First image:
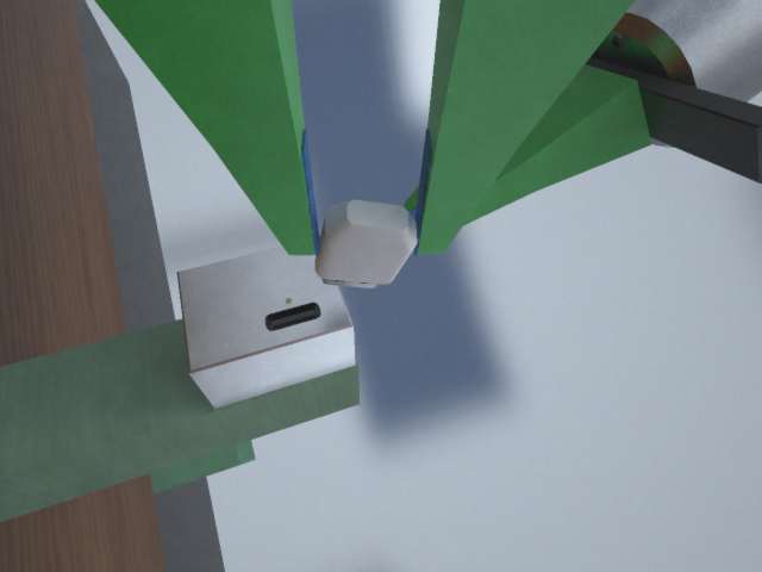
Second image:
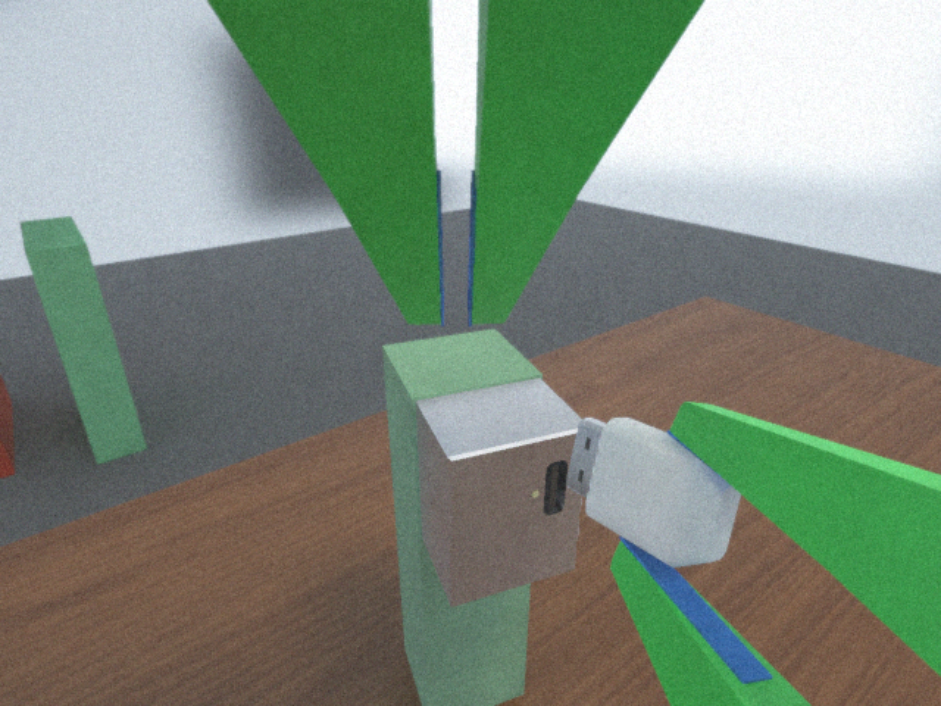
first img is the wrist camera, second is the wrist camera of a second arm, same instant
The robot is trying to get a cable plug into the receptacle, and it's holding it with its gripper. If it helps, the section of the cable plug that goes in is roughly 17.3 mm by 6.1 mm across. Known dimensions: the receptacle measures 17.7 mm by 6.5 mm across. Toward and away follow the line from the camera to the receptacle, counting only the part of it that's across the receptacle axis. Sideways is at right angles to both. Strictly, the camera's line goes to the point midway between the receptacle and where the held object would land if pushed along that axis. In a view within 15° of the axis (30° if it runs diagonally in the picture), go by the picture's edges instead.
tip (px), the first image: [349, 277]
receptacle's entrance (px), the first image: [293, 316]
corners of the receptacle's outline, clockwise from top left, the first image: [263, 315], [317, 300], [322, 317], [267, 332]
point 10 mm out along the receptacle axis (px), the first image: [288, 299]
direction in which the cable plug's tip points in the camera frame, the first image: [-0.24, 0.40, 0.89]
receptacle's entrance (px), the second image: [555, 488]
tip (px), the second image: [580, 452]
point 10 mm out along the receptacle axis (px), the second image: [574, 512]
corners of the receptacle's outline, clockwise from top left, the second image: [546, 464], [568, 458], [563, 511], [542, 517]
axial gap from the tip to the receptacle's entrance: 11.5 mm
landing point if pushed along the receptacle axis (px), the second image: [557, 427]
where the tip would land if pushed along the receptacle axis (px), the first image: [350, 298]
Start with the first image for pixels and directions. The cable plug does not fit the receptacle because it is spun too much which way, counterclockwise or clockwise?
clockwise
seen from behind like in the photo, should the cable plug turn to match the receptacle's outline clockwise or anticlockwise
anticlockwise
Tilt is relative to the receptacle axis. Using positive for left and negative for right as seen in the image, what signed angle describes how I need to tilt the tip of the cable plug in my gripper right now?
-10°
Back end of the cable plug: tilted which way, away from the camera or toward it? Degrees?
Toward the camera, 13°
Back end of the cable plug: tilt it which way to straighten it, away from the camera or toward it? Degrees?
Away from the camera, 13°
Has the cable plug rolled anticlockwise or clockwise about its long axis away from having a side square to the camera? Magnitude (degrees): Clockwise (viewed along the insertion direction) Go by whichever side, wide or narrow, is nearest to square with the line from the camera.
21° anticlockwise
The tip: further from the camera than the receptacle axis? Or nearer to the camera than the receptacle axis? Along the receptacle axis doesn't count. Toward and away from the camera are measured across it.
further
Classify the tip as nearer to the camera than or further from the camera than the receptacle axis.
further
